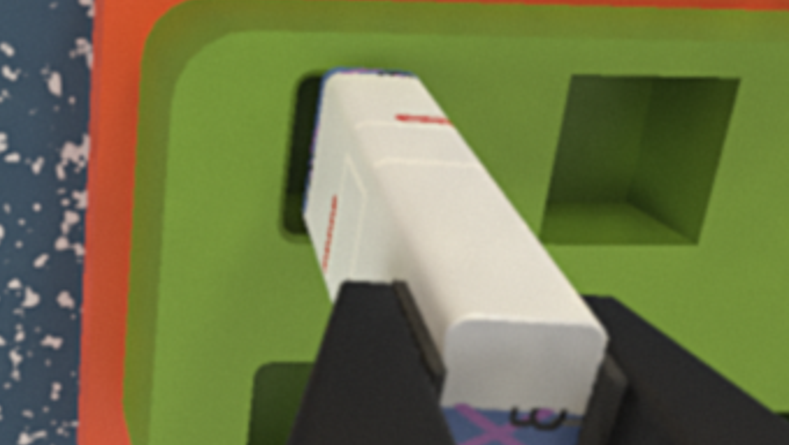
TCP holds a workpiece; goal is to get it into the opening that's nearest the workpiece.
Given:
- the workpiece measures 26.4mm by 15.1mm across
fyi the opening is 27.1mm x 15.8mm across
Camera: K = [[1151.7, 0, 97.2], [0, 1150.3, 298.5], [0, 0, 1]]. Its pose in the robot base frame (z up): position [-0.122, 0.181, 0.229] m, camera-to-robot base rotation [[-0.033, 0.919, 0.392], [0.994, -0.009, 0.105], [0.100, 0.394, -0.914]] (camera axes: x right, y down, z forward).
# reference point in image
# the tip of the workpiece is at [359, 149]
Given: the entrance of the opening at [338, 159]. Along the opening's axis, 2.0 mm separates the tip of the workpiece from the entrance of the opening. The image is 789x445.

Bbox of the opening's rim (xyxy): [282, 76, 397, 238]
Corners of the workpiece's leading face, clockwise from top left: [324, 66], [421, 71], [392, 226], [301, 221]
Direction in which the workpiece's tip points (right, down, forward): [0.03, -0.46, 0.89]
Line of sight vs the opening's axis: 24°
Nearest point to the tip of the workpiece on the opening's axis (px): [342, 163]
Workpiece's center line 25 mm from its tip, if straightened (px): [413, 197]
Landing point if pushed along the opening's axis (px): [355, 145]
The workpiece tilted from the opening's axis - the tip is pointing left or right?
Right
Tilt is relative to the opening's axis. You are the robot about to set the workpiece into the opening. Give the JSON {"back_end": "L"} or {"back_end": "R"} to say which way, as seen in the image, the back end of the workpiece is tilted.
{"back_end": "L"}
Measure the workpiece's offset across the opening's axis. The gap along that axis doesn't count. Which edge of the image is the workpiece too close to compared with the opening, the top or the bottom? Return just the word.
top
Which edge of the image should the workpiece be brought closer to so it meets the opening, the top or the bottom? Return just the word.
bottom
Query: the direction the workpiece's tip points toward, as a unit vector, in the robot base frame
[-0.08, 0.13, -0.99]
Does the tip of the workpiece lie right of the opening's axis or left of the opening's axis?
Right
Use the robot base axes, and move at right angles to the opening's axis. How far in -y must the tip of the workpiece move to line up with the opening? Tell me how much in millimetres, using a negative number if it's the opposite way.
2.5
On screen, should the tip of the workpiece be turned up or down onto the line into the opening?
down
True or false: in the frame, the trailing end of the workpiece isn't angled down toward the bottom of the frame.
False
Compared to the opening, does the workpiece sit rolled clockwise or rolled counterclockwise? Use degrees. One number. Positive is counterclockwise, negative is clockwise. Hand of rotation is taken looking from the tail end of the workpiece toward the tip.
-1
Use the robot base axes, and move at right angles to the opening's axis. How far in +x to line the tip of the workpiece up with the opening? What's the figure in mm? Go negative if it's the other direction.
2.4
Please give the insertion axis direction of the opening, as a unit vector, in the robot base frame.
[0.00, 0.00, -1.00]
